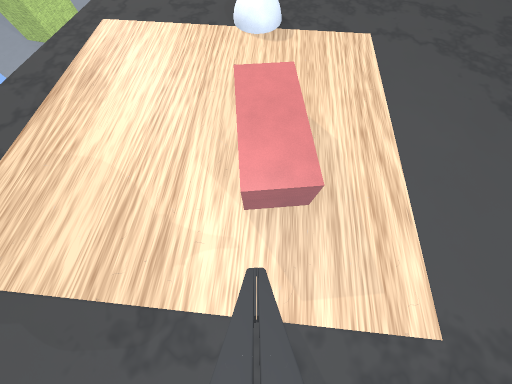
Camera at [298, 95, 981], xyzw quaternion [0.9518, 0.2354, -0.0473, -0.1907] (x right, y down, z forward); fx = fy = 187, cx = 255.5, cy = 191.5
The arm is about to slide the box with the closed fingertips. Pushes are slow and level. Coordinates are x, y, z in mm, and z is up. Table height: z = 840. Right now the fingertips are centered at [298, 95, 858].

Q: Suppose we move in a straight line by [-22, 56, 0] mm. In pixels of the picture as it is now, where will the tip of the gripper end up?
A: [265, 181]

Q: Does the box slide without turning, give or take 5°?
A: Yes
